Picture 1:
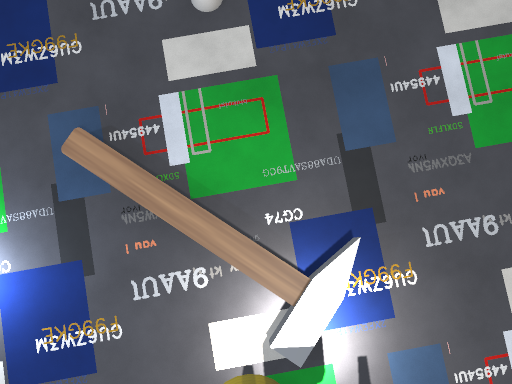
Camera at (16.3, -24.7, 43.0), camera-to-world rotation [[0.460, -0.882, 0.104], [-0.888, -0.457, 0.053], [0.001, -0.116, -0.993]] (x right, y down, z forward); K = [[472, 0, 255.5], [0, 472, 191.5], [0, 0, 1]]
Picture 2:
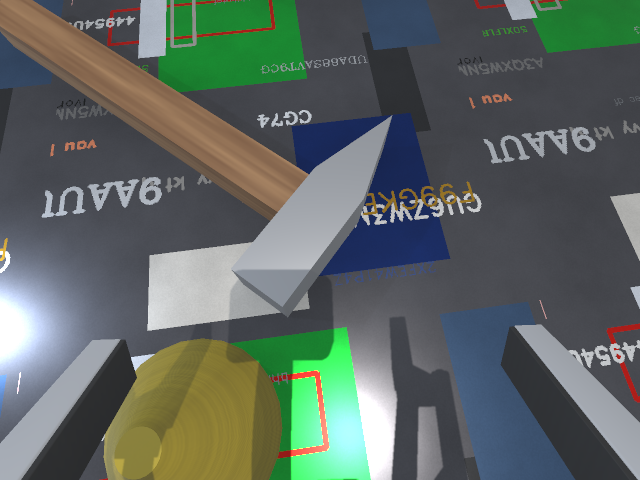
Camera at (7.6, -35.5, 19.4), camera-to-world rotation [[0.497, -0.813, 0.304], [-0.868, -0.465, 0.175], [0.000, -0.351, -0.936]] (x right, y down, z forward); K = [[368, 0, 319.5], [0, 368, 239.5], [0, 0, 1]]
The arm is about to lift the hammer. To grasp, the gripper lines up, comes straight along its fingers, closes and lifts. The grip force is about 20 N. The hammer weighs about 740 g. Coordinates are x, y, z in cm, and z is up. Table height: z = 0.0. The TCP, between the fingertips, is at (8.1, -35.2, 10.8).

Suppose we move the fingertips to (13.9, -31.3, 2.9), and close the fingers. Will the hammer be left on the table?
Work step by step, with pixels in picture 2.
Open fingertips: (225, 218) and (396, 212)
Their height above the table: 2.9 cm
Way in: clear.
The fingers overlap it by 0.8 cm from their tips.
They meet a corner or a slope.
That's too steep for friction to hold.
Answer: Yes
